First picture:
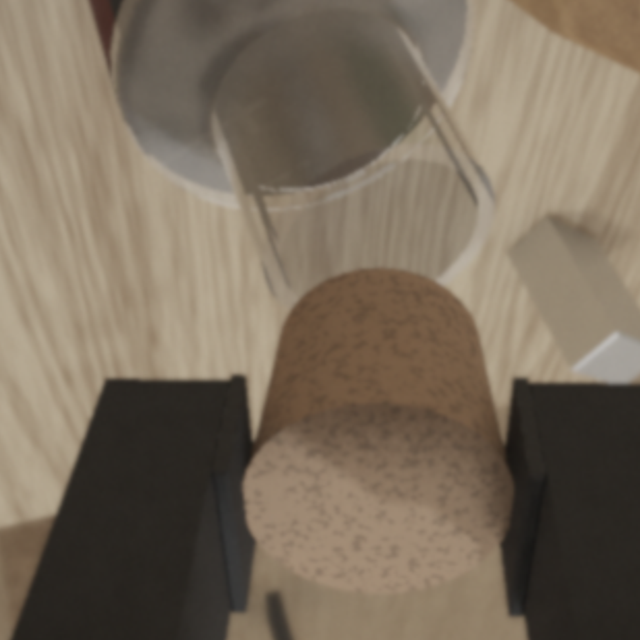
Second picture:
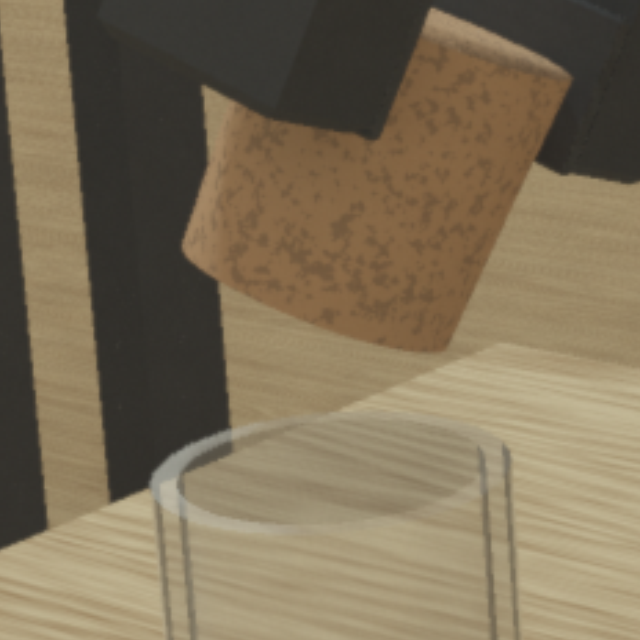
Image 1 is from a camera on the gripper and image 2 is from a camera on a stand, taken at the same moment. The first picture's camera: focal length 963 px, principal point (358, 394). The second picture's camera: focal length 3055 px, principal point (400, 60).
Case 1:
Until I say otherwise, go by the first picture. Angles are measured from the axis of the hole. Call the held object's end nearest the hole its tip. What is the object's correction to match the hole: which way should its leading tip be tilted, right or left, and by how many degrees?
Left, 13 degrees
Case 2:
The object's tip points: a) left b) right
b
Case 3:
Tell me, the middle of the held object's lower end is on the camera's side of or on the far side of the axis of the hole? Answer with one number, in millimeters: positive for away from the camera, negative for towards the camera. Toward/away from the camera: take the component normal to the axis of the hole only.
2.8
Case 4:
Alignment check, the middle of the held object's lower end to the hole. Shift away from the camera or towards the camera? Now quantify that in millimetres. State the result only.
2.8 mm towards
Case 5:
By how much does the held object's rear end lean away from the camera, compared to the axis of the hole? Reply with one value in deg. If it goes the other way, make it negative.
-22
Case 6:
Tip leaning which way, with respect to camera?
Away from the camera.
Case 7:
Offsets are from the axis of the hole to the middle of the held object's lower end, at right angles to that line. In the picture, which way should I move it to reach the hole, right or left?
right
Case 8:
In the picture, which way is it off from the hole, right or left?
left
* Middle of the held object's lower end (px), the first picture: (379, 354)
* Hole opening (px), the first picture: (381, 241)
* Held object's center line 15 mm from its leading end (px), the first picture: (378, 435)
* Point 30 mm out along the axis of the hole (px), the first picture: (468, 431)
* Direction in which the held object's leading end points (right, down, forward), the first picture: [0.02, -0.63, 0.77]
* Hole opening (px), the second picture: (331, 469)
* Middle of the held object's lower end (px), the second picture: (315, 294)
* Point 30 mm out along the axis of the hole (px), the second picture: (305, 132)
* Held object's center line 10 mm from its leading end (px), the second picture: (356, 189)
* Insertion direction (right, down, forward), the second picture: [0.07, 0.98, 0.20]
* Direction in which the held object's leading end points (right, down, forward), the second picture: [-0.36, 0.93, 0.11]
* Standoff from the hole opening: 13.9 mm
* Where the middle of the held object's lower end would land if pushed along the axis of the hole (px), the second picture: (327, 445)
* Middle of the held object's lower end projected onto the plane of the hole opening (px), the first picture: (345, 272)
